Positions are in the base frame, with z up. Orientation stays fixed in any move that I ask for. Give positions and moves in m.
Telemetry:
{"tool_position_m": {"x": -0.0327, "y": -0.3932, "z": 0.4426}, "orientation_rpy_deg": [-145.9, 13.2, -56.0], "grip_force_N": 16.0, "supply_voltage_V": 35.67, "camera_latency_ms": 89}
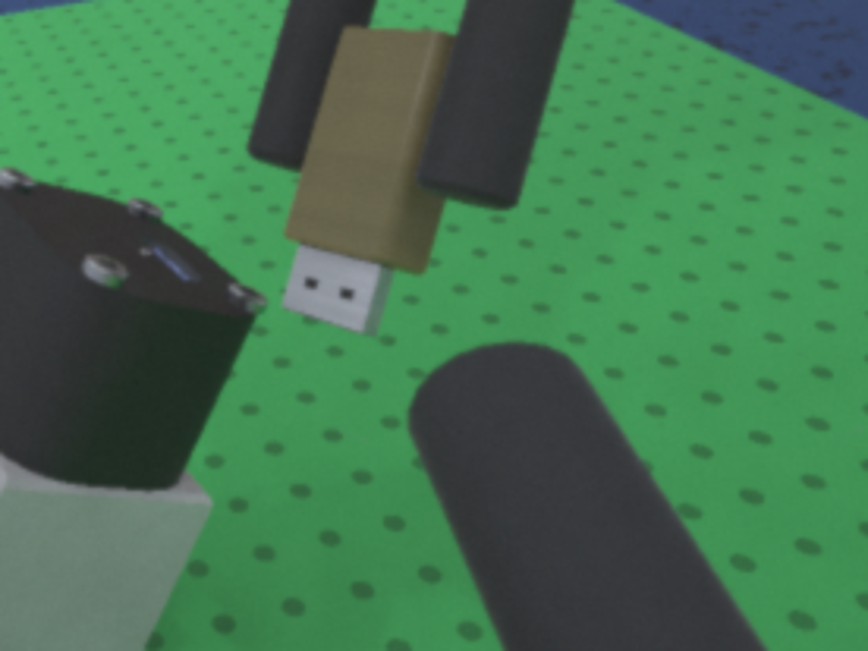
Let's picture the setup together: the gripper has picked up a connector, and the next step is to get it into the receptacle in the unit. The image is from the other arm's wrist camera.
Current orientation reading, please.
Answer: [-145.9, 13.2, -56.0]
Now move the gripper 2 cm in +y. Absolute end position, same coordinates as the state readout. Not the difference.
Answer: {"x": -0.0327, "y": -0.3732, "z": 0.4426}
